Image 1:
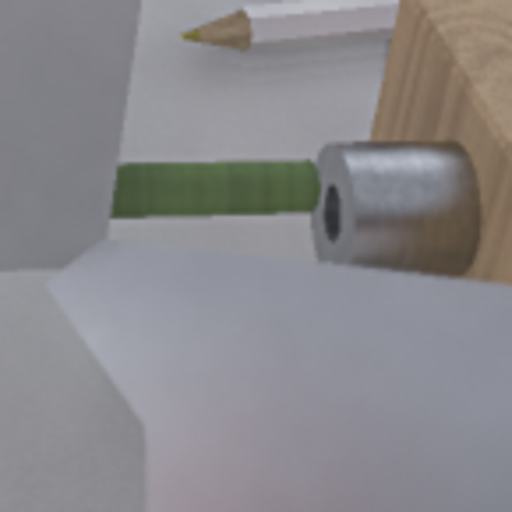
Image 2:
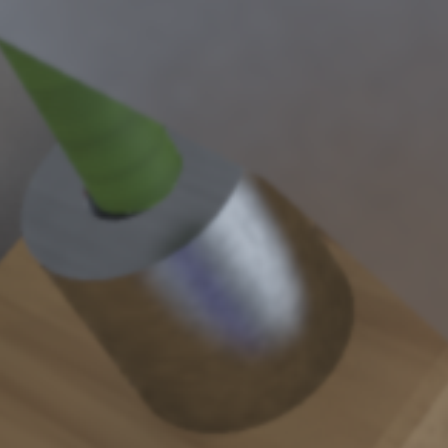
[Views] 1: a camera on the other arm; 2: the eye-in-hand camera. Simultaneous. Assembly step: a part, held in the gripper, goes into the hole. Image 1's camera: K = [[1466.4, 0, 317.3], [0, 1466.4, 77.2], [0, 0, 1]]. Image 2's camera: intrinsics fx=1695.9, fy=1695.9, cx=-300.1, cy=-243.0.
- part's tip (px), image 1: [316, 186]
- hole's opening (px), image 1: [331, 212]
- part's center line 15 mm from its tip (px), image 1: [186, 189]
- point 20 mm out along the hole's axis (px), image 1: [166, 218]
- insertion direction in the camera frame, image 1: [0.95, 0.00, 0.31]
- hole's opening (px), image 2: [130, 179]
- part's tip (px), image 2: [143, 188]
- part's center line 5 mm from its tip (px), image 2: [106, 127]
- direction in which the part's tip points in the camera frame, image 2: [0.52, 0.82, 0.22]
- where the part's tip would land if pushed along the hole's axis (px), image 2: [168, 223]
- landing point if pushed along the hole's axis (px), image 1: [344, 185]
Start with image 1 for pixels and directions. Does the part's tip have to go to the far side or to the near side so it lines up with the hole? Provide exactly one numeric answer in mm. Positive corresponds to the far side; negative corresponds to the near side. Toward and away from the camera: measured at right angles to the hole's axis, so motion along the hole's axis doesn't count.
4.8
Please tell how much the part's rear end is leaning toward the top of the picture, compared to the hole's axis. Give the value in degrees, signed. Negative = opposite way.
0
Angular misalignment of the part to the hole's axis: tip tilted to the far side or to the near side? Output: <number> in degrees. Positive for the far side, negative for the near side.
-7
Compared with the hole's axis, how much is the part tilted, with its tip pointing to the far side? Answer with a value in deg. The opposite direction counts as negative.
-7
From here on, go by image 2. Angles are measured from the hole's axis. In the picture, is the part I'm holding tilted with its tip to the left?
Yes
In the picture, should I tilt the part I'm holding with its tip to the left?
No
